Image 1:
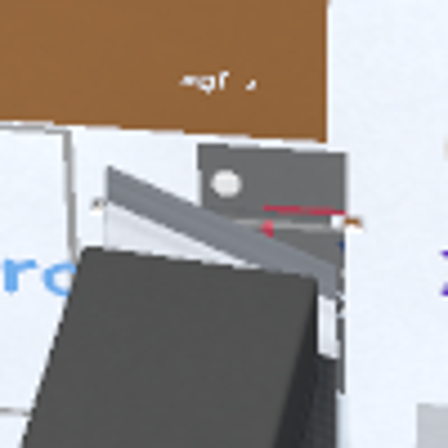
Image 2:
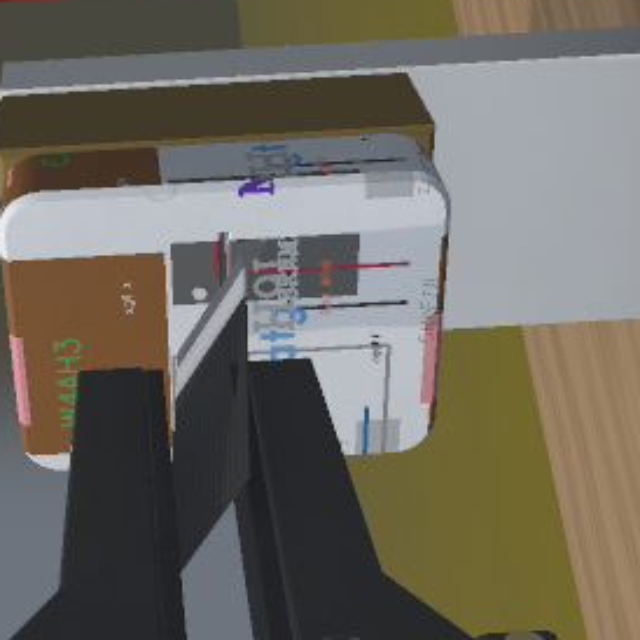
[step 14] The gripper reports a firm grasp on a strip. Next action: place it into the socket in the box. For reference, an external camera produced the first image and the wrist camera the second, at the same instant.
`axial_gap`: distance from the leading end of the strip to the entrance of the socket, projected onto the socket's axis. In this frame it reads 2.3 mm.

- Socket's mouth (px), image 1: (227, 216)
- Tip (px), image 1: (221, 218)
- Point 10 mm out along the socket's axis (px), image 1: (212, 319)
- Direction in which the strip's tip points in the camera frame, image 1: [-0.03, -0.65, 0.76]
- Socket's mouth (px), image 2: (225, 290)
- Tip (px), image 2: (211, 303)
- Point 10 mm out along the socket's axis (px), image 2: (234, 339)
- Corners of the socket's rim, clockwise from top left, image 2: (220, 234), (228, 233), (230, 345), (222, 345)
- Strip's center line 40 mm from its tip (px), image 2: (205, 523)
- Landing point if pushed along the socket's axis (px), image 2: (209, 292)
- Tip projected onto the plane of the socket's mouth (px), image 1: (225, 195)
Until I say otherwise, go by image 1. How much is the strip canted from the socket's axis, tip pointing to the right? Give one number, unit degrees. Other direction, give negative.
-5
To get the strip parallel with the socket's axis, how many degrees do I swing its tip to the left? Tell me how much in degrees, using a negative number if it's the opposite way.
-5
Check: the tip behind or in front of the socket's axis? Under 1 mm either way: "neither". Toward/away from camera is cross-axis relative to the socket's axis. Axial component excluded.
In front
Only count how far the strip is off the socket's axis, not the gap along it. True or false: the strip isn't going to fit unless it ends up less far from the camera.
False
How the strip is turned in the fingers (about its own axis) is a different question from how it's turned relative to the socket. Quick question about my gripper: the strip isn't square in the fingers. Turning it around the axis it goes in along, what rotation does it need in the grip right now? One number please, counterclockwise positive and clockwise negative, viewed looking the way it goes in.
30°
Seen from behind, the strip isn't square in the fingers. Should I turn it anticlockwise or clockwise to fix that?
anticlockwise
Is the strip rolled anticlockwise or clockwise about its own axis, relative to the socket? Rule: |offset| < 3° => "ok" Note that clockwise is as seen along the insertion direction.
Clockwise
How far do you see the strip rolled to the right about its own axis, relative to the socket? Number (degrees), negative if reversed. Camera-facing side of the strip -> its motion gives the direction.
30
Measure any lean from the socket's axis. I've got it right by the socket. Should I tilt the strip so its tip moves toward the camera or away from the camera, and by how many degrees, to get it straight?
Tip toward the camera, 7°
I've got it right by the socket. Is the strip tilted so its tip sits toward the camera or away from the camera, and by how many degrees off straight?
Tip away from the camera, 7°
